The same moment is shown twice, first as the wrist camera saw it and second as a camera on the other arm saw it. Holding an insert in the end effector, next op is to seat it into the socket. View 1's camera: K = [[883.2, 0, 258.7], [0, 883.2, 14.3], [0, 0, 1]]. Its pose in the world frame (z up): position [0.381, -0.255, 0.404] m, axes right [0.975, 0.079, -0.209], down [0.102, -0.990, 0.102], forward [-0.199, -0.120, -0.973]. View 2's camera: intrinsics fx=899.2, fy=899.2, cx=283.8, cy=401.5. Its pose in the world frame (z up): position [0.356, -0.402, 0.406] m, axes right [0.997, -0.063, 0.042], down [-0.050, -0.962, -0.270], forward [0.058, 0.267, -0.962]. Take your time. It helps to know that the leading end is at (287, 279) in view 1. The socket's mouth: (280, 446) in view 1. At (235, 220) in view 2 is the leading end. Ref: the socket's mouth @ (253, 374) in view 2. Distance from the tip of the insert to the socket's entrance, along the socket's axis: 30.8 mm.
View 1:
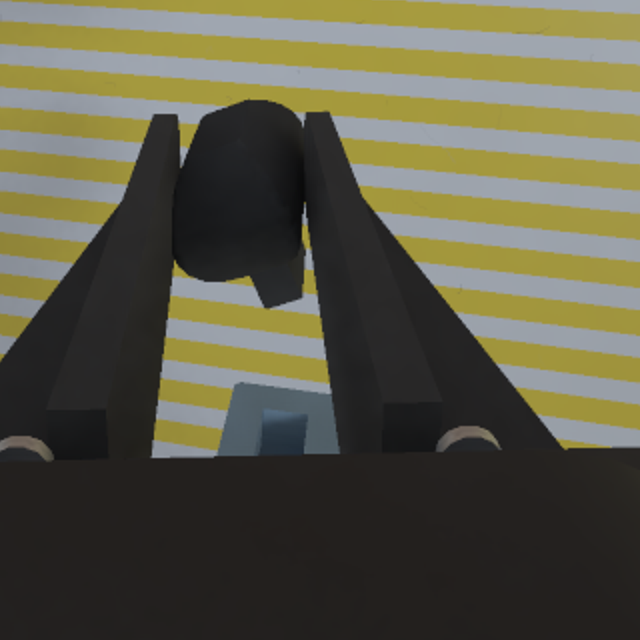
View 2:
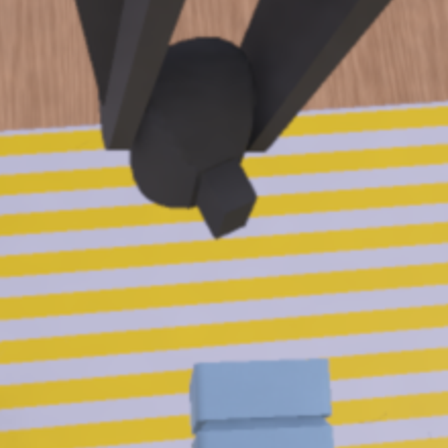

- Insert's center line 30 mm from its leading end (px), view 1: (223, 136)
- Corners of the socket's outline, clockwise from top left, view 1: (263, 408), (308, 414), (299, 488), (248, 481)
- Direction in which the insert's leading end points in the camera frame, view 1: [0.38, 0.90, 0.21]
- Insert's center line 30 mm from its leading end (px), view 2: (163, 83)
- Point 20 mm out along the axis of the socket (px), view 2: (247, 266)
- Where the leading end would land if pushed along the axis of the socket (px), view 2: (244, 379)
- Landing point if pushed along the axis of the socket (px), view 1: (278, 419)
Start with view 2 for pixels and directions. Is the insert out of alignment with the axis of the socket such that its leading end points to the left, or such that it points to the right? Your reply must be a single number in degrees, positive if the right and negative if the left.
25
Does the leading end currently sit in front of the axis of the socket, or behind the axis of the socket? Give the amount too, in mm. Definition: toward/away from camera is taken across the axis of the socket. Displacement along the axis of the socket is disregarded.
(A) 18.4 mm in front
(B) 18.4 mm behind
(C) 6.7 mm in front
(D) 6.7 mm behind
D
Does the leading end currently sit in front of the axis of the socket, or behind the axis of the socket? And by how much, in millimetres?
Behind, 6.7 mm
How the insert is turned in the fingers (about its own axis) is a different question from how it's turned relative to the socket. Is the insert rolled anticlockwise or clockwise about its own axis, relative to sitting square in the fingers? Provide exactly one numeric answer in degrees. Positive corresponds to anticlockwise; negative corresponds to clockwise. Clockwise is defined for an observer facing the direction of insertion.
-7
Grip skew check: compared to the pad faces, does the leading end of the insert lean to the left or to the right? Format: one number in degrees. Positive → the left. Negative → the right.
-22
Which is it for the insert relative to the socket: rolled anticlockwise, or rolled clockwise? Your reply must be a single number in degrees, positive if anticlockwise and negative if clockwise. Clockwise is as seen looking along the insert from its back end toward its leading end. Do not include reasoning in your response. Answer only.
3
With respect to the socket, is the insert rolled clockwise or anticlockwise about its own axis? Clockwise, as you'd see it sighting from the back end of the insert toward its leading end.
Anticlockwise
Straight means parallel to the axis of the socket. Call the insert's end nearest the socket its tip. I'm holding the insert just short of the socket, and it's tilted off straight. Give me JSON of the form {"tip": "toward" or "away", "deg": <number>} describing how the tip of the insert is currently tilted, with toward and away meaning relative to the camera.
{"tip": "away", "deg": 3}
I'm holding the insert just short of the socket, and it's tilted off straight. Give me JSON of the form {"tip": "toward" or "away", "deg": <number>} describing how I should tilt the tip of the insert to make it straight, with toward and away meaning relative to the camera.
{"tip": "toward", "deg": 3}
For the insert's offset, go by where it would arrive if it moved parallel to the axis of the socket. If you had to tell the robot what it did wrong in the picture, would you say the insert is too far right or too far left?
I'd say it's too far left.
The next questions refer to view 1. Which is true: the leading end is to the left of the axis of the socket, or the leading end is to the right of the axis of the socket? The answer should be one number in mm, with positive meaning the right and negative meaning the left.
-0.6
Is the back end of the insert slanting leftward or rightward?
It slants leftward.
